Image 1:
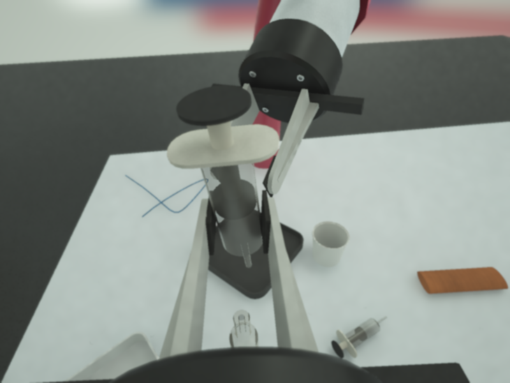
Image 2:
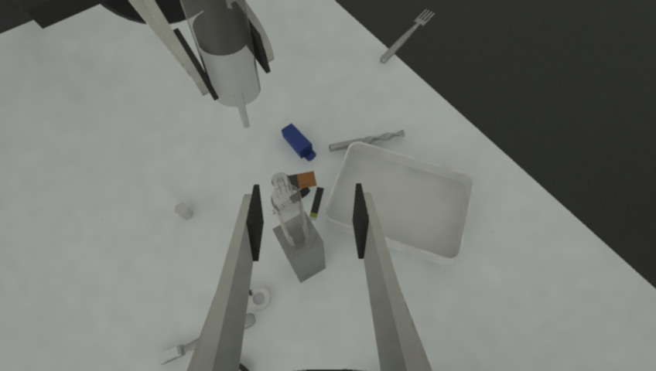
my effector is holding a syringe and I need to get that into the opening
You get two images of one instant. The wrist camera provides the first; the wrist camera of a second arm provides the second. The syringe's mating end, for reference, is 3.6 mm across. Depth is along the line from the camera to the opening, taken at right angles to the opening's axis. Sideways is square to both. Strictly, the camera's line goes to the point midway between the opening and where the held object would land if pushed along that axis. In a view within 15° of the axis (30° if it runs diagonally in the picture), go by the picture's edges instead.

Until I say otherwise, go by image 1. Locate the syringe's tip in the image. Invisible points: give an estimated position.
(248,265)
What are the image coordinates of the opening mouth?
(241,317)
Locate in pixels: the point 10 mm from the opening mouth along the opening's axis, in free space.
(240,309)
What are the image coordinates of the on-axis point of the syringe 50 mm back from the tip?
(233,195)
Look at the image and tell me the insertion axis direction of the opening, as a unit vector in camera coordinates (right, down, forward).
[0.02, 0.77, 0.64]
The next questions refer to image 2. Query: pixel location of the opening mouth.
(280,179)
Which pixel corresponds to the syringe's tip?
(246,125)
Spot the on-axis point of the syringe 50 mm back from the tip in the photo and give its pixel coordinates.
(220,26)
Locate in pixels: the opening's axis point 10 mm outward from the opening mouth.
(277,172)
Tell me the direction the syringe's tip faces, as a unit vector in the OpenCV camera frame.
[-0.03, 0.51, 0.86]
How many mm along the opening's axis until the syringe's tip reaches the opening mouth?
59 mm
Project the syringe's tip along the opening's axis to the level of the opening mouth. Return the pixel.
(268,182)
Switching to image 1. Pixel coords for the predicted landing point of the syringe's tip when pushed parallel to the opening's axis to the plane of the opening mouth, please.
(252,320)
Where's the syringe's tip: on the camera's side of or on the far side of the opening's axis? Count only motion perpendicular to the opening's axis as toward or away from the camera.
Camera's side
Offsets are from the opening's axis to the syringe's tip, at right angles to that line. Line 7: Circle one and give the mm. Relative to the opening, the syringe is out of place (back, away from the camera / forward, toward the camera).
Forward, toward the camera, 3 mm
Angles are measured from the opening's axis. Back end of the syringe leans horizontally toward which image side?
Left
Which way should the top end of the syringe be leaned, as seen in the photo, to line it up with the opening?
Right
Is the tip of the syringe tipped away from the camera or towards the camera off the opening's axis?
Away
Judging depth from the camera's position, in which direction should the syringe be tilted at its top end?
Away from the camera's position
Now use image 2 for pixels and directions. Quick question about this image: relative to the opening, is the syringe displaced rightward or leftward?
It's displaced leftward.
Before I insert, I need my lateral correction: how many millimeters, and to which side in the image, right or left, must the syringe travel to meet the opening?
7 mm, right
